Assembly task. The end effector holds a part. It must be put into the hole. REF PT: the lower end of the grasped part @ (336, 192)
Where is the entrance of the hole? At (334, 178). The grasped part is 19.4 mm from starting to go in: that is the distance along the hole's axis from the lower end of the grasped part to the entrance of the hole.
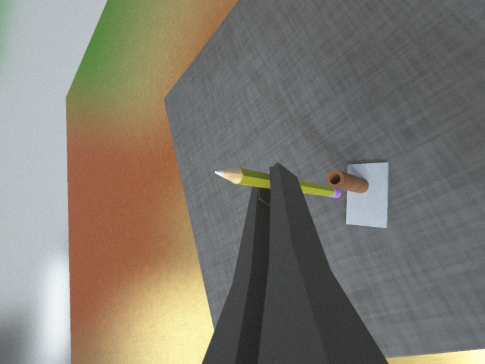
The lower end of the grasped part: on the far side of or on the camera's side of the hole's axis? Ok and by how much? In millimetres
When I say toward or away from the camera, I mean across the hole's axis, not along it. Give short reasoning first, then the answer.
Leading end at (336, 192), hole at (334, 178)
Gap along the axis ≈ 19.4 mm
Pushed straight in, it lands at (346, 194)
Its miss has a component of 14.9 px towards the camera
Scale that way ≈ 1.12 px/mm
Offset = 14.9 / 1.12 = 13.3 mm
Final answer: Camera's side, 13.3 mm

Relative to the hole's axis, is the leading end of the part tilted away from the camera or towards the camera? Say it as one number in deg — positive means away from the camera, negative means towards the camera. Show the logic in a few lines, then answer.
Leading end at (336, 192)
50 mm back along its center line: (307, 187)
If it were straight, that would be at (304, 187)
The difference has a component of 3.5 px towards the camera
At about 1.34 px/mm, that's 3.5 / 1.34 = 2.6 mm
Its tail end leans asin(2.6 / 50) = 3° that way, so its leading end points away from the camera
Final answer: 3
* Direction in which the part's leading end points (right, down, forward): [0.65, 0.10, 0.75]
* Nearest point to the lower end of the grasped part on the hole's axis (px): (324, 176)
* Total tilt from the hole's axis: 3°
